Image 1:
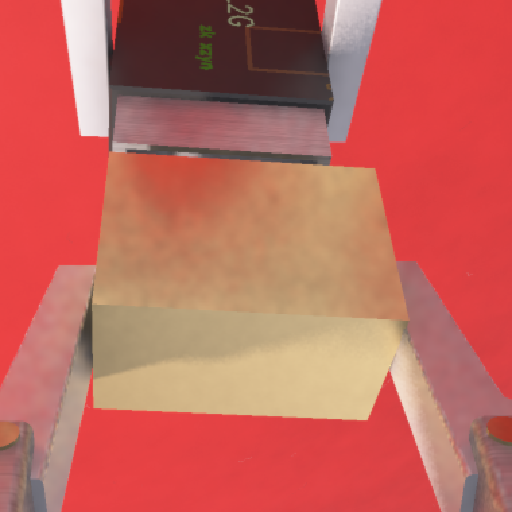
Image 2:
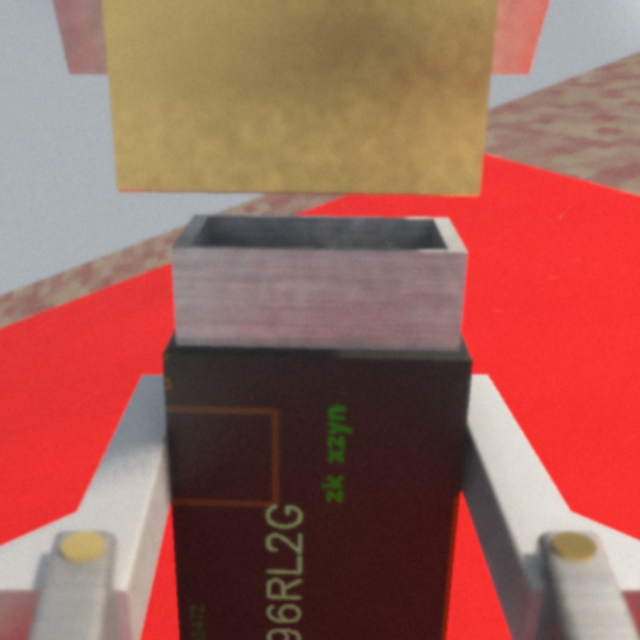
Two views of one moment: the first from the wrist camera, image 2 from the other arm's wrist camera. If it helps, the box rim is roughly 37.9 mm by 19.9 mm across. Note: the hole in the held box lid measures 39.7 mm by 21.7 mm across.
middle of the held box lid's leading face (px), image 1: [234, 215]
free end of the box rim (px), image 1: [217, 192]
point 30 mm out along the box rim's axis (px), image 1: [220, 322]
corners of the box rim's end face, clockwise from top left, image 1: [112, 142], [331, 156], [311, 236], [111, 224]
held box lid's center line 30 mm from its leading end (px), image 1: [240, 356]
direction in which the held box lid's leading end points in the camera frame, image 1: [0.00, -0.72, 0.69]
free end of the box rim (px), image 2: [319, 231]
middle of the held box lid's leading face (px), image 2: [300, 175]
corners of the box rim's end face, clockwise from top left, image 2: [194, 214], [448, 217], [468, 252], [170, 247]
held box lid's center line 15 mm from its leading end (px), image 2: [301, 54]
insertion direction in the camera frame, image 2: [0.00, 0.92, 0.39]
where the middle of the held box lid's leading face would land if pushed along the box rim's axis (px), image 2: [300, 235]
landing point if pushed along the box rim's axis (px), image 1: [233, 183]

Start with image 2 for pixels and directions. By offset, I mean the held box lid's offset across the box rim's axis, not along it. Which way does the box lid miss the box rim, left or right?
left

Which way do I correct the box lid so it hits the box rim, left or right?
right

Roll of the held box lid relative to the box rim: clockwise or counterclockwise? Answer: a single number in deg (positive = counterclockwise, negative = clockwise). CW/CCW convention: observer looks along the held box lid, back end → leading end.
0

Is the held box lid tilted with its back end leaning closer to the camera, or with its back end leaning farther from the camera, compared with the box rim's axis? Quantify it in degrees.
0°

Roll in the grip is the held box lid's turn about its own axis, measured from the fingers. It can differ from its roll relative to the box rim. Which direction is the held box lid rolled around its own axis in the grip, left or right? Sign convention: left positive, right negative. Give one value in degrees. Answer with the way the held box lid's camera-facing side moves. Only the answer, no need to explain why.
6

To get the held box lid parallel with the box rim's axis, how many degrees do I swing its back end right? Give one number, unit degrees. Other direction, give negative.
0

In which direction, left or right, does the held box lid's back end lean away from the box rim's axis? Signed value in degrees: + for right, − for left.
0

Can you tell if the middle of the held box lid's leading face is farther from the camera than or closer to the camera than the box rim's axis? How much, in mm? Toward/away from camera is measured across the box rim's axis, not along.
closer, 2 mm

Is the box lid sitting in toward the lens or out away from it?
in

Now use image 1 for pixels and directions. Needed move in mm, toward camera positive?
-2 mm

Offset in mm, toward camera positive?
2 mm
